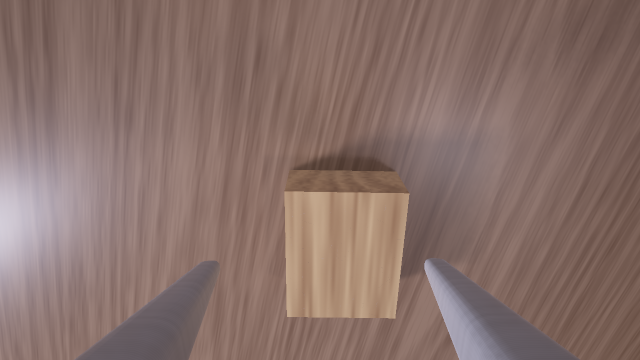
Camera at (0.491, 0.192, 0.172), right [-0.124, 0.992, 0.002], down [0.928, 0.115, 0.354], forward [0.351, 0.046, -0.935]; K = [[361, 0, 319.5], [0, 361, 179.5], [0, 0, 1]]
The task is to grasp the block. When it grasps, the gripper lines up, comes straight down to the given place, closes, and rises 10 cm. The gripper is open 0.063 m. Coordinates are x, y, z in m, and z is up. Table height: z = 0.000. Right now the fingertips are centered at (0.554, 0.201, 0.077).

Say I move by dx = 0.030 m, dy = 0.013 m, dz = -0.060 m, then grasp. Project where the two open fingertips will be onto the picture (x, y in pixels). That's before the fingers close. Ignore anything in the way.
(276, 249) and (403, 248)

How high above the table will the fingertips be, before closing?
0.017 m

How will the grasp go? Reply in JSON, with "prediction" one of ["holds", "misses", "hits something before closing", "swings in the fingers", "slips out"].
{"prediction": "holds"}
